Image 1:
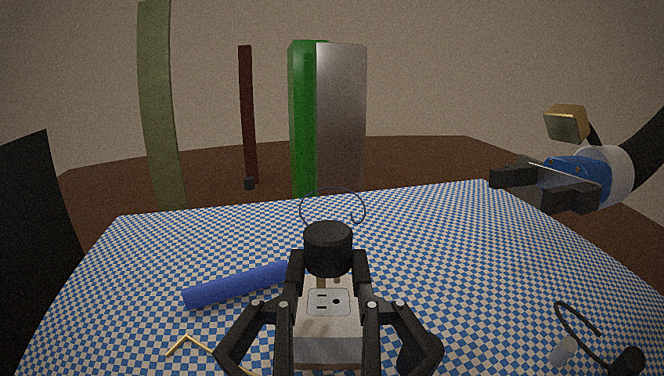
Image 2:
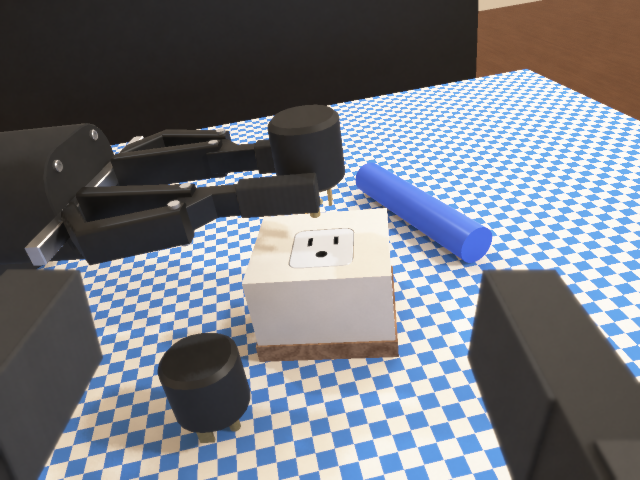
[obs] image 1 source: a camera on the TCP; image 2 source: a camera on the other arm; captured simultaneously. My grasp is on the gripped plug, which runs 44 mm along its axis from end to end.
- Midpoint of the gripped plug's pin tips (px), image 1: [328, 281]
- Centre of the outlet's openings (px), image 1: [328, 301]
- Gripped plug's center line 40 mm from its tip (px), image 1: [327, 235]
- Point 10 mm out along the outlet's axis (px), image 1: [328, 292]
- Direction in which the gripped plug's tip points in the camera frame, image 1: [0.01, 0.92, 0.39]
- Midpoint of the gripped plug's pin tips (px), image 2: [316, 209]
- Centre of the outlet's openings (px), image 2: [322, 247]
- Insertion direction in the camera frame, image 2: [0.13, 0.83, 0.54]
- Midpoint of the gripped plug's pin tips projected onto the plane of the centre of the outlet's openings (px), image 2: [322, 247]
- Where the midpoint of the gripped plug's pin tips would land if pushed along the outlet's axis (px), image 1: [328, 301]

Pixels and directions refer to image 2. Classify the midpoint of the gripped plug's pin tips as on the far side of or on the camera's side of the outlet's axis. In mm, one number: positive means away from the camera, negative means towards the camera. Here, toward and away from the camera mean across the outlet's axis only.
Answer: -0.1

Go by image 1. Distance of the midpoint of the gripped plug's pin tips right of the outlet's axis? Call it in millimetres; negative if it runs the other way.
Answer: 0.1
